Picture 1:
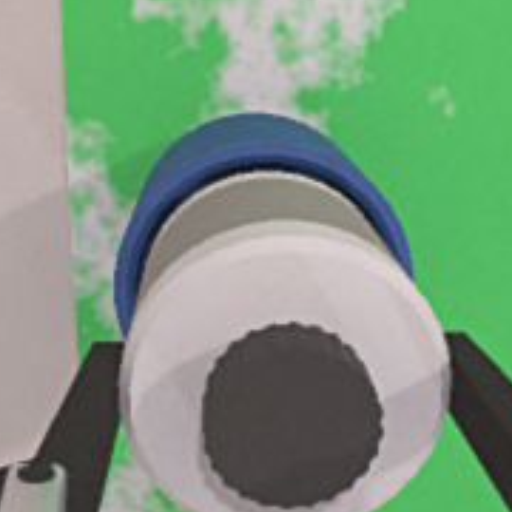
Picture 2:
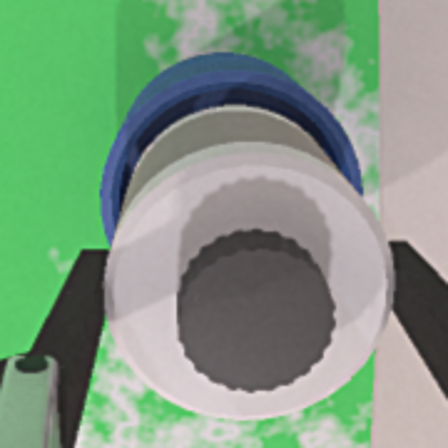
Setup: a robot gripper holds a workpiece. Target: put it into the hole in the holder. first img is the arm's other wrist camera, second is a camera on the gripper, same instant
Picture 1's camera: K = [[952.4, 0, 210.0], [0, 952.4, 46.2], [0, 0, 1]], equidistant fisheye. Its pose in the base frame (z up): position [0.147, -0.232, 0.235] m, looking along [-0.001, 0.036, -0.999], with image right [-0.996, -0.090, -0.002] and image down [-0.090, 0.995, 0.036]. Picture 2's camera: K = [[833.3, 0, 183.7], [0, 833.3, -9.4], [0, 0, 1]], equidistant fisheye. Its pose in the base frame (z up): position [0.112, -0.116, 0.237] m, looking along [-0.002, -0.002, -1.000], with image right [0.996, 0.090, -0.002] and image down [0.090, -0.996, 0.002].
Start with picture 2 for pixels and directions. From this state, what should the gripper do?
It's lined up and straight, so push it straight in.
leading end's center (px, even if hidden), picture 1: (265, 289)
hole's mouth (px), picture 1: (264, 290)
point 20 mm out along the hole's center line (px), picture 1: (270, 318)
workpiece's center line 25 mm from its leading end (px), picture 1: (272, 324)
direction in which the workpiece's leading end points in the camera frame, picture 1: [0.00, -0.04, 1.00]
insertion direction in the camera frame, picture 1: [0.00, -0.04, 1.00]
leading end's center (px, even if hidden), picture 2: (232, 208)
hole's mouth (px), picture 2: (232, 201)
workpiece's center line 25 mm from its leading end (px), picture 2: (238, 236)
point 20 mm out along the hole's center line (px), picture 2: (237, 222)
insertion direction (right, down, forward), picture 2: [0.00, 0.00, 1.00]
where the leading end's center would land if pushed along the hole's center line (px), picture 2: (232, 206)
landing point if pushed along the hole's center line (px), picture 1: (265, 285)
